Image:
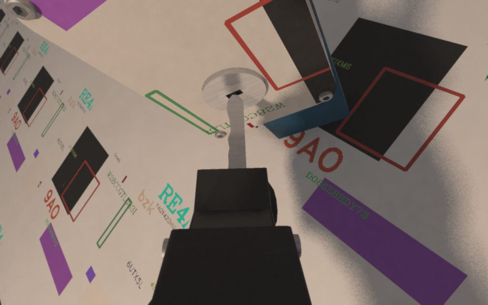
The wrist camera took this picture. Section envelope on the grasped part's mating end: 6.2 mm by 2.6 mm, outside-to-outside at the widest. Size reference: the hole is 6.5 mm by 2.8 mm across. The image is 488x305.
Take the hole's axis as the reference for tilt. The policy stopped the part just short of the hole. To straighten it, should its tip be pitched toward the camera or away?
Its tip should be pitched toward the camera.
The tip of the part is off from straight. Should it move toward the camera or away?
toward
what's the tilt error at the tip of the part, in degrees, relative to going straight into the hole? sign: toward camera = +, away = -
-9°
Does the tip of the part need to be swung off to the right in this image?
No.
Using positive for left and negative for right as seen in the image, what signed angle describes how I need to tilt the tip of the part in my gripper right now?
4°
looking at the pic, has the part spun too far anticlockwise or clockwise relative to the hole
clockwise
